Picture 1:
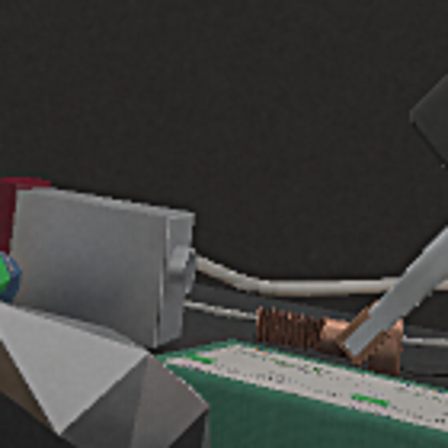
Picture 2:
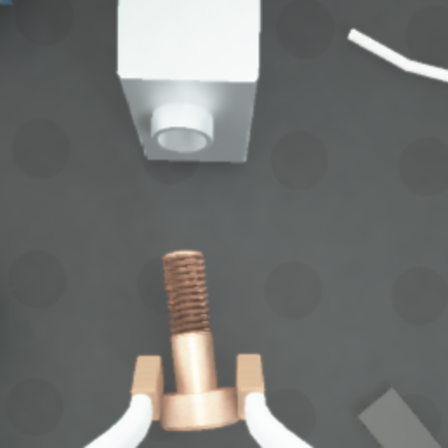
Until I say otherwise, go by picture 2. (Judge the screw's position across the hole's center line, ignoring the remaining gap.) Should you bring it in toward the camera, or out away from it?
In toward the camera
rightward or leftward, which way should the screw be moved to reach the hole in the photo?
leftward
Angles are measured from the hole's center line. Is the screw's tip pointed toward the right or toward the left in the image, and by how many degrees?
Toward the left, 7°
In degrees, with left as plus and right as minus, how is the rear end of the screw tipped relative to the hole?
-7°
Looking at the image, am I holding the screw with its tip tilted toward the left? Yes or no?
Yes
